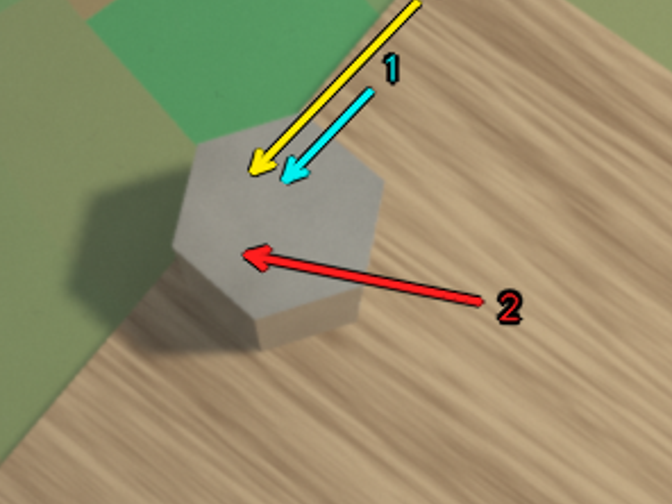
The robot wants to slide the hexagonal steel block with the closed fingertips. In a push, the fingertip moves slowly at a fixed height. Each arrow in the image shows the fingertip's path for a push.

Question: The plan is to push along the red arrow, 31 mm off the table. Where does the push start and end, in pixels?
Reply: From (479, 301) to (247, 254)

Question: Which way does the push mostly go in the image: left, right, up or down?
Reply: left

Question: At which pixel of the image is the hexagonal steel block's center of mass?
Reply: (281, 237)

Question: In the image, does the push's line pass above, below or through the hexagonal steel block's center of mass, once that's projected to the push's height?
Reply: Below it

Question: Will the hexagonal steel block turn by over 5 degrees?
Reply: Yes
